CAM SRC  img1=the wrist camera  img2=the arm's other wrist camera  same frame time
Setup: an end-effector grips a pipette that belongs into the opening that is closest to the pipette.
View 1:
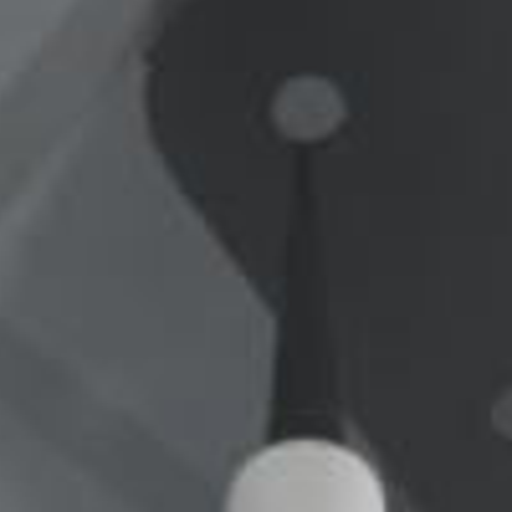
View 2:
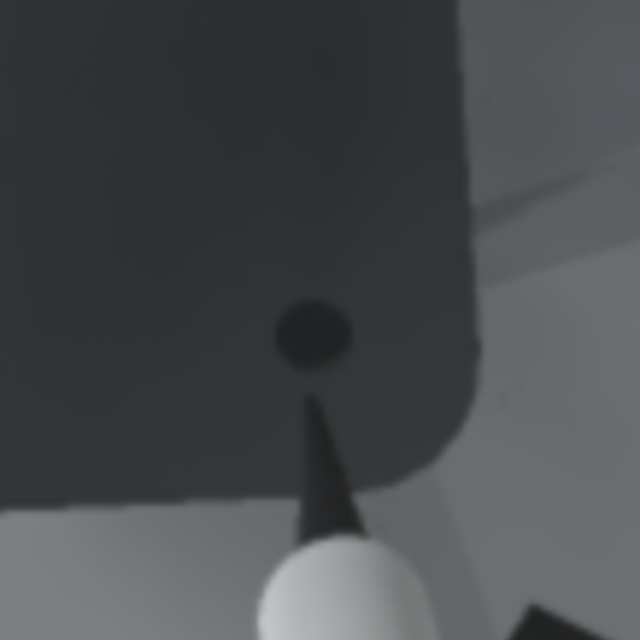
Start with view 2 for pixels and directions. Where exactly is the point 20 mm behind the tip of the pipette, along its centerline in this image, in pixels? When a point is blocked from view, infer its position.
(322, 477)
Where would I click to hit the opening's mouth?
(314, 337)
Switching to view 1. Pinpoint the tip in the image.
(303, 148)
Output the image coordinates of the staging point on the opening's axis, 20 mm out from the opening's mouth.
(311, 176)
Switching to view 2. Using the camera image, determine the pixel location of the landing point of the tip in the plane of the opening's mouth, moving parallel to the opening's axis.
(321, 339)
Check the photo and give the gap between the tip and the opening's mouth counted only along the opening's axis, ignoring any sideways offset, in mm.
11.5
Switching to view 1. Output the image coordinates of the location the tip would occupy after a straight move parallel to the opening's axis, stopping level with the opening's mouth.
(301, 113)
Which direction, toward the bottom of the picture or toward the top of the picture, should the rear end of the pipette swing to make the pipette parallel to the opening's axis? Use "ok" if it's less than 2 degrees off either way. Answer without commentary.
up
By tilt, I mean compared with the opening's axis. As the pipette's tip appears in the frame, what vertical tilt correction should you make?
Tip tilted down
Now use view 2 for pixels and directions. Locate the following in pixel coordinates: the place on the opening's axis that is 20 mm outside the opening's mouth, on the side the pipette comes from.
(294, 449)
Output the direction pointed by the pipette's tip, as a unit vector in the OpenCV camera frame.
[-0.07, -0.17, 0.98]
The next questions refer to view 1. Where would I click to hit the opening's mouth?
(308, 112)
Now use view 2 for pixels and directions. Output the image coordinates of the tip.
(310, 401)
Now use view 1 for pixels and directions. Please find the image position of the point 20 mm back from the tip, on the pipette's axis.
(303, 274)
